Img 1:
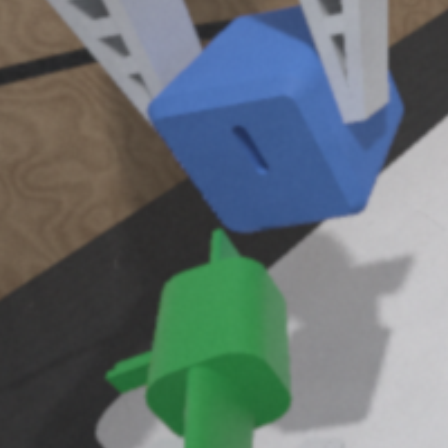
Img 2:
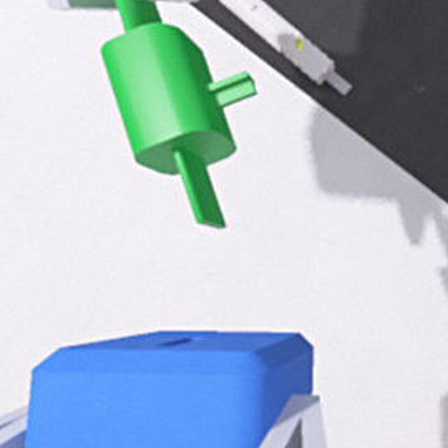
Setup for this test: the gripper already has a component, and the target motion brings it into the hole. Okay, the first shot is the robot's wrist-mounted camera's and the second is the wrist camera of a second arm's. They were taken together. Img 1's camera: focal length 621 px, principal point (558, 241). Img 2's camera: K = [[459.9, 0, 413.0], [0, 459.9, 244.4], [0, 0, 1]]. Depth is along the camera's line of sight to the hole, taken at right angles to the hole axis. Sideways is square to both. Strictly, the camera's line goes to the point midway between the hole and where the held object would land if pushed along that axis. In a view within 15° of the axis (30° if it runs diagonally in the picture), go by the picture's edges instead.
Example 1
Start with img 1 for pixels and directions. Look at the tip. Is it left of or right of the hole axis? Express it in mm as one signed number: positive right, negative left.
5.5
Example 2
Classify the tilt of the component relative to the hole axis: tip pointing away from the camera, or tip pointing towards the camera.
away
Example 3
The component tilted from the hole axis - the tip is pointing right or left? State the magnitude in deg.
left, 14°
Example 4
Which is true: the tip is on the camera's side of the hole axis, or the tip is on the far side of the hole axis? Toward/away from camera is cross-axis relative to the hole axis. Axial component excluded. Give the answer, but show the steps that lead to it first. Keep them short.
Img 1: tip at (230, 249), hole at (251, 150)
Img 2: tip at (212, 225), hole at (181, 341)
Let g be the gap along the axis, d the offset away from img 1's camera, and s the offset to the right in img 1
s ≈ 5.5 mm
In img 1 it looks 15.2 mm out along the axis: 0.66 g + 0.75 d - 0.03 s = 15.2
In img 2 it looks 18.5 mm out along the axis: 0.99 g + 0.02 d + 0.11 s = 18.5
Solving: g = 18.0 mm, d = 4.7 mm
Answer: far side
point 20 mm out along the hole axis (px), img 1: (200, 223)
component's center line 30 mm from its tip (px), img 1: (222, 390)
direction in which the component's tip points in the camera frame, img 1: [-0.36, -0.57, 0.74]
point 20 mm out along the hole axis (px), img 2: (189, 204)
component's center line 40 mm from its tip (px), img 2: (141, 12)
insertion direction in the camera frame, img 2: [-0.01, 1.00, -0.09]
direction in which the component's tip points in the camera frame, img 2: [0.36, 0.93, -0.11]
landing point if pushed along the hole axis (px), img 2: (206, 336)
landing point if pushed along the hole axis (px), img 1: (269, 184)
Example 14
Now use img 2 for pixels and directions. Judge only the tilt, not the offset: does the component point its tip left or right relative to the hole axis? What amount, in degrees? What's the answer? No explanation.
right, 19°
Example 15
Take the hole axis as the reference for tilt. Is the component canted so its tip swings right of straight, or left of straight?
Right
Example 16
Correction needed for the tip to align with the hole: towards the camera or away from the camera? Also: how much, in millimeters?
towards, 6.4 mm
